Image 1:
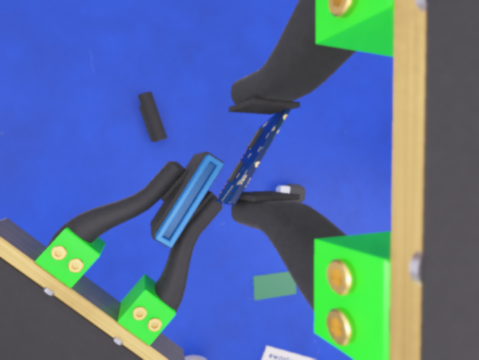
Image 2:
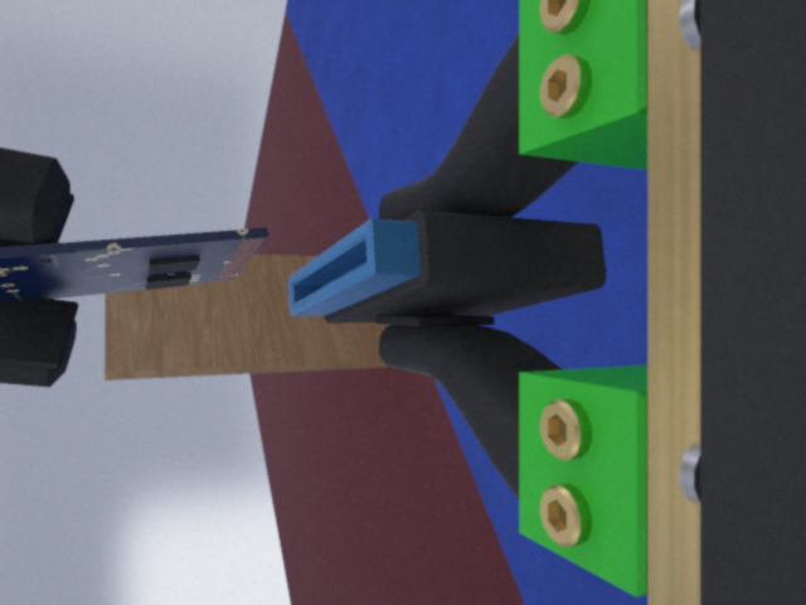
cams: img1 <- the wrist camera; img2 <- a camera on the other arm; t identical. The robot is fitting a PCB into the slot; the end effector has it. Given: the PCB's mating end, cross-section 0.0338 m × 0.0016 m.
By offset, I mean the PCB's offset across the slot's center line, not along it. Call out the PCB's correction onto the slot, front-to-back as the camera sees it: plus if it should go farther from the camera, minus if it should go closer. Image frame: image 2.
-23.2 mm
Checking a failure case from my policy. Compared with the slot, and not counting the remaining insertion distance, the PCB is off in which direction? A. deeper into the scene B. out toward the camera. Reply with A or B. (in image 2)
A
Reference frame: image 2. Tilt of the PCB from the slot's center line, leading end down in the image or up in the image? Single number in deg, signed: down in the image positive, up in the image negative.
-7
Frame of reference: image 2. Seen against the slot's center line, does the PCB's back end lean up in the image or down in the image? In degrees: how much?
down, 7°
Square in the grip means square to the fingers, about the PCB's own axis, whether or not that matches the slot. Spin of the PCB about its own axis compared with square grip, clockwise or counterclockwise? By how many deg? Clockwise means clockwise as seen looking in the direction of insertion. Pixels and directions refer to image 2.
clockwise, 32°
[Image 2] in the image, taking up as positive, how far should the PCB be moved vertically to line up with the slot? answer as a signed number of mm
-2.8 mm
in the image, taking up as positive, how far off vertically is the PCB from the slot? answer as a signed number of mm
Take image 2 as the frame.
+2.8 mm
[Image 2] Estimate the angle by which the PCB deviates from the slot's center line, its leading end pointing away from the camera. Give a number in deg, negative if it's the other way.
0
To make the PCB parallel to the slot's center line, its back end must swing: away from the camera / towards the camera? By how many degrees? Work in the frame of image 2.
0°
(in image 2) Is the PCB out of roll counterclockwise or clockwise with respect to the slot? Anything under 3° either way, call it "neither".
neither
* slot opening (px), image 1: (190,200)
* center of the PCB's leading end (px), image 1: (239,165)
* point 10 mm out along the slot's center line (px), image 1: (193,203)
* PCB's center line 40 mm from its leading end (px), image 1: (261,152)
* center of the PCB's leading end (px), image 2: (248,256)
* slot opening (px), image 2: (322,275)
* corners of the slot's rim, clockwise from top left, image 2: (291,285), (364,237), (365,261), (291,303)
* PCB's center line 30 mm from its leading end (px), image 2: (67,273)
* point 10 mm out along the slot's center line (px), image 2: (259,274)
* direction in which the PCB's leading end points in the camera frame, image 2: [0.90, -0.13, 0.43]
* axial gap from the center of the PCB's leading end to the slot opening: 6.6 mm
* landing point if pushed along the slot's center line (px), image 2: (283,257)
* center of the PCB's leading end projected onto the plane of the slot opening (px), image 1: (235,165)
